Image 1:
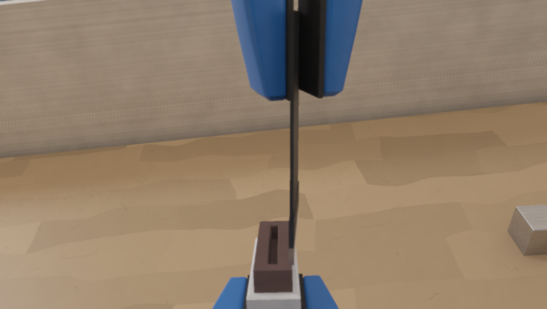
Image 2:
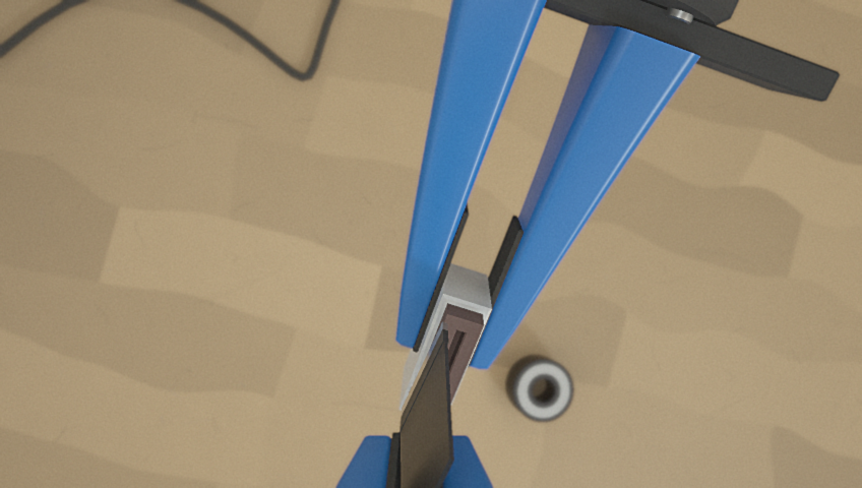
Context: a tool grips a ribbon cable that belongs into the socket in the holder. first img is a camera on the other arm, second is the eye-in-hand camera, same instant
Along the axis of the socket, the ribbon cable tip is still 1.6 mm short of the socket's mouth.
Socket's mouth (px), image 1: (273,242)
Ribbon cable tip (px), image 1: (294,238)
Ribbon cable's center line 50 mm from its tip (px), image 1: (295,11)
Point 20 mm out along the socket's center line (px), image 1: (270,160)
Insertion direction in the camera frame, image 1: [0.03, 0.98, 0.20]
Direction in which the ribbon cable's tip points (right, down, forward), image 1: [0.01, 0.94, 0.33]
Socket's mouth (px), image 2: (443,375)
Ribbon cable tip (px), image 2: (424,366)
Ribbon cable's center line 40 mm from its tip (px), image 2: (420,480)
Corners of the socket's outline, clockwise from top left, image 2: (456,330), (465,333), (431,417), (422,414)
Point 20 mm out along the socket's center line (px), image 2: (442,435)
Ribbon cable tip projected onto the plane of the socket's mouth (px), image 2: (424,362)
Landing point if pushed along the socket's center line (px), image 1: (294,244)
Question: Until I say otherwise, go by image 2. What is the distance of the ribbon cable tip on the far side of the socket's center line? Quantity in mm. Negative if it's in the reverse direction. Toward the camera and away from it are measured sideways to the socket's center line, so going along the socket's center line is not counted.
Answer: -3
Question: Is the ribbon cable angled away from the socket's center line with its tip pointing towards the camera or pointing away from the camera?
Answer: Away
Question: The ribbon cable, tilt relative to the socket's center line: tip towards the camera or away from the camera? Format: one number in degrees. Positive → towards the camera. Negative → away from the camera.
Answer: -8.1
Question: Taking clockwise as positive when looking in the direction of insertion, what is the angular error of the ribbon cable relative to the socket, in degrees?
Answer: 5.1°
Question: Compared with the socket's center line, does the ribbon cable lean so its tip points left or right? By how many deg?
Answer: Left, 1.0°
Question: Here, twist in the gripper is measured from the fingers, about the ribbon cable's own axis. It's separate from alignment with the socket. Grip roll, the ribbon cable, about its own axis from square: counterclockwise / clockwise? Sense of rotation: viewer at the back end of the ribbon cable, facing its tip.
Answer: Clockwise
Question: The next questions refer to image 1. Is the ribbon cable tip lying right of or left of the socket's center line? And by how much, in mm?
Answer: Right, 5 mm
